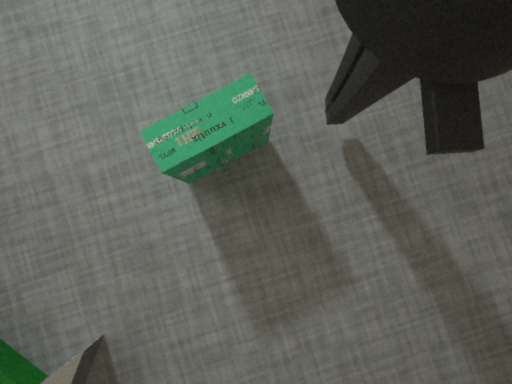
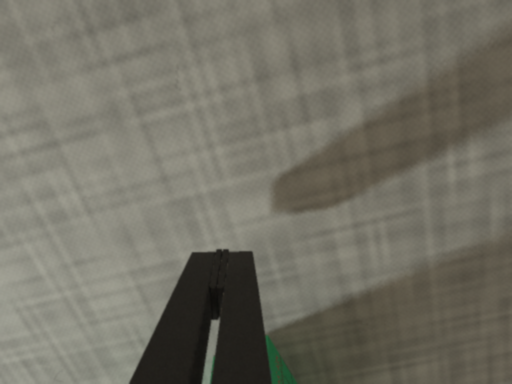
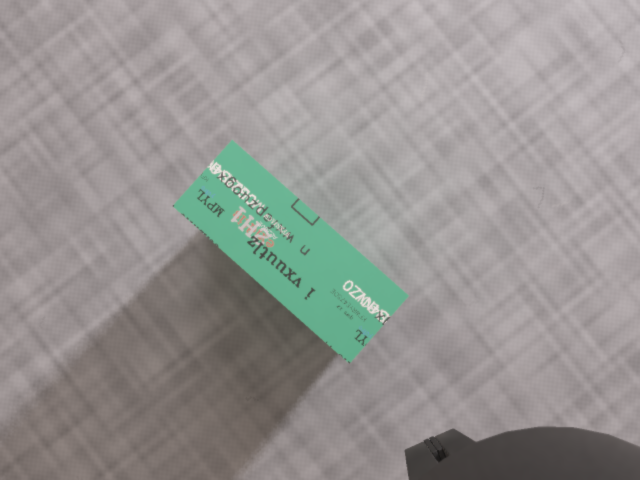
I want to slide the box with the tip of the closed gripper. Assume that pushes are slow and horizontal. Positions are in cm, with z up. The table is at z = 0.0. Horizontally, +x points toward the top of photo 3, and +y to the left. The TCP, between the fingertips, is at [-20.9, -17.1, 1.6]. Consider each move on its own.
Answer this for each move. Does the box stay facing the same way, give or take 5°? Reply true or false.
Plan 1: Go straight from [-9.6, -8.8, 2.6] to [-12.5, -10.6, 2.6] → true
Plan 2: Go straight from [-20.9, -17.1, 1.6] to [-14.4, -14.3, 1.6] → false
